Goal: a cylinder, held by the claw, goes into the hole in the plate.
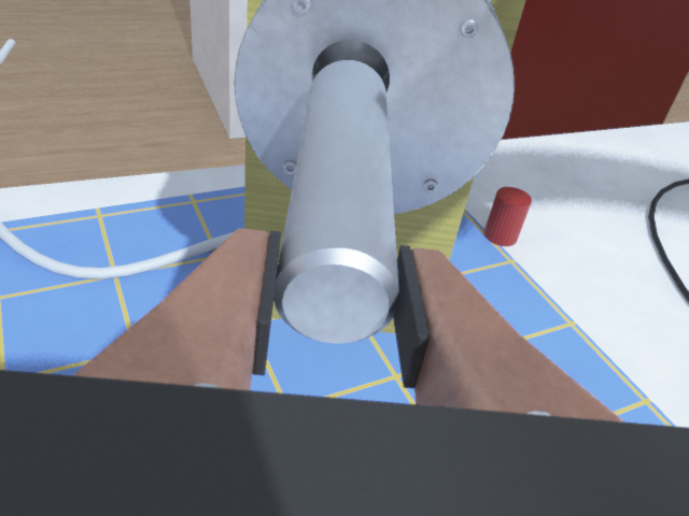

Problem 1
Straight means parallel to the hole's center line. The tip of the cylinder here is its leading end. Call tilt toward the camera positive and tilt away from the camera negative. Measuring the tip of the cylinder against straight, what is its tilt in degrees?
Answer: -2°
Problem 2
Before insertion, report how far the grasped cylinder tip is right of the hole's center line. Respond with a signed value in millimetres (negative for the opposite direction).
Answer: -0.1
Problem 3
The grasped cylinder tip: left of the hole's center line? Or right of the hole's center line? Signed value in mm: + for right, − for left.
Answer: -0.1
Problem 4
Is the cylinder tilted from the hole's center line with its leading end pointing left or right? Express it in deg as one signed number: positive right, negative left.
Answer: -2
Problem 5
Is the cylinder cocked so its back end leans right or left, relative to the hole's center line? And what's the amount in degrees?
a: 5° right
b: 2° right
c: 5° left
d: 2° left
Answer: b
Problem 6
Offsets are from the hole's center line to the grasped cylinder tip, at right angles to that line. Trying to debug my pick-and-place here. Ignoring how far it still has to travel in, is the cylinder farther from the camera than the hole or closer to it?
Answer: Farther
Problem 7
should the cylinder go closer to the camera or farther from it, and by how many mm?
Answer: closer to the camera, 1.2 mm
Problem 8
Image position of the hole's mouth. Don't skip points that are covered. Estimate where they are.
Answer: (350, 78)
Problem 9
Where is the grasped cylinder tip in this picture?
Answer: (348, 95)
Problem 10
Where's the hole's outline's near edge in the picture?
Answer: (355, 40)
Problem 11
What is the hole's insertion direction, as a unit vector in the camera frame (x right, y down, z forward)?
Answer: [0.06, -0.63, 0.77]
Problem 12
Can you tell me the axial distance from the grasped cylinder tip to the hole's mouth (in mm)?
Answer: 9.8 mm
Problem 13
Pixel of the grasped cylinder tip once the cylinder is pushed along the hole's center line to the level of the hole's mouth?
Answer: (349, 82)
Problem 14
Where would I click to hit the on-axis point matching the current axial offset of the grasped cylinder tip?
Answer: (348, 91)
